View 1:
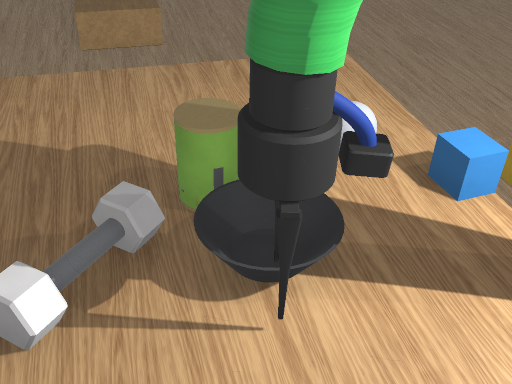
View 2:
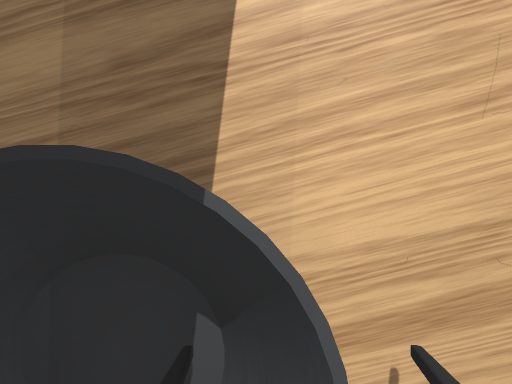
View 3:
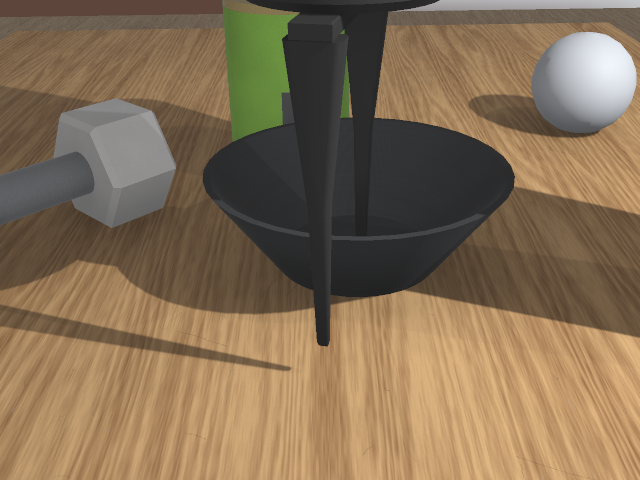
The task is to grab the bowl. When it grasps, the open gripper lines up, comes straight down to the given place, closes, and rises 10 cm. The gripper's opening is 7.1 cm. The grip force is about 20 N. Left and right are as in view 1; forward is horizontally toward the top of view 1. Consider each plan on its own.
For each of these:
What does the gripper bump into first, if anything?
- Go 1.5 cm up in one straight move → Nothing
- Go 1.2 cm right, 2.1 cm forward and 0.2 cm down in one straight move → Nothing
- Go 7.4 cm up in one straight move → Nothing
